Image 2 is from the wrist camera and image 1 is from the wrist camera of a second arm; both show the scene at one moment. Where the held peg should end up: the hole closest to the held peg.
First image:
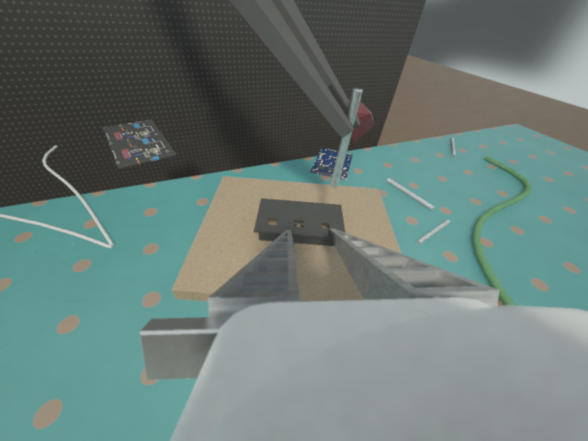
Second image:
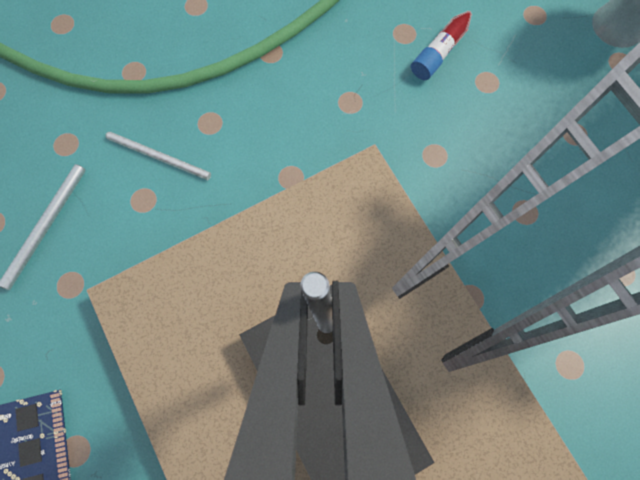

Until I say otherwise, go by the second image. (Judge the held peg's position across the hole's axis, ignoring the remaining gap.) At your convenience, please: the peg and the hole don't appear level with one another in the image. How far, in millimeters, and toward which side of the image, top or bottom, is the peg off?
Toward the bottom, 1 mm
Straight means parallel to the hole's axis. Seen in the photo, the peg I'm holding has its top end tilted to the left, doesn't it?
Yes
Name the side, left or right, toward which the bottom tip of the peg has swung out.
right
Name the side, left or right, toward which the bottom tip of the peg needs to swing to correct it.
left
